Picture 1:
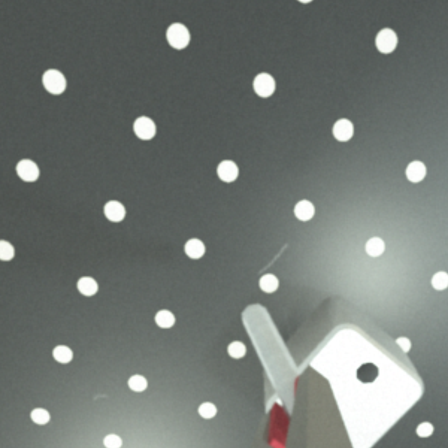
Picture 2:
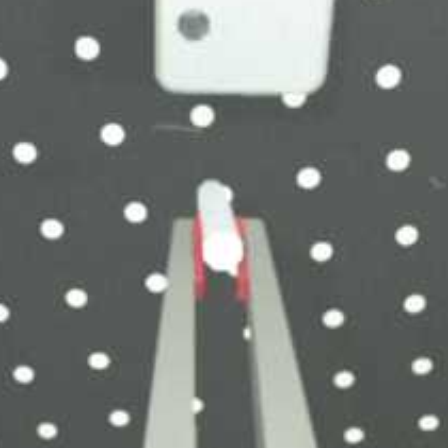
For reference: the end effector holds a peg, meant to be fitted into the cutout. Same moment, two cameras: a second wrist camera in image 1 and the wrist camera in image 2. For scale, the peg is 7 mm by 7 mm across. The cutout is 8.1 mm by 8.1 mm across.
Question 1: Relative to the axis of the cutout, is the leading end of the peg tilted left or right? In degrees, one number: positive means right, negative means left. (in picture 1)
-10

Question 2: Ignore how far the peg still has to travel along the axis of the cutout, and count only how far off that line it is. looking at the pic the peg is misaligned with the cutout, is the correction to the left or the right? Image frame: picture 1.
to the right

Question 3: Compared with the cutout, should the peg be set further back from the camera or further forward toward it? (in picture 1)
Further back

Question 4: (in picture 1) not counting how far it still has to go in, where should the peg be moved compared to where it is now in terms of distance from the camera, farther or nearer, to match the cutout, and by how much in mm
farther, 31.4 mm

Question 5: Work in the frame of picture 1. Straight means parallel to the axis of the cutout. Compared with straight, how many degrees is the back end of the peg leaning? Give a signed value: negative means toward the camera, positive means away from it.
+15°
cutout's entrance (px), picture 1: [367, 372]
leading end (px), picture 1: [254, 315]
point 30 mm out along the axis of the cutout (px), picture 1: [385, 416]
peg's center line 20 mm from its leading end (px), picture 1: [273, 352]
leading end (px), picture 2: [211, 194]
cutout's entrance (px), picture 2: [193, 25]
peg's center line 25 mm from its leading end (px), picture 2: [215, 213]
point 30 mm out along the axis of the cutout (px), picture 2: [194, 67]
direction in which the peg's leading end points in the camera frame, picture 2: [-0.01, -0.22, 0.98]
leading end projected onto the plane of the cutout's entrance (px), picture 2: [210, 180]
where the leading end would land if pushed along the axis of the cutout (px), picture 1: [254, 306]
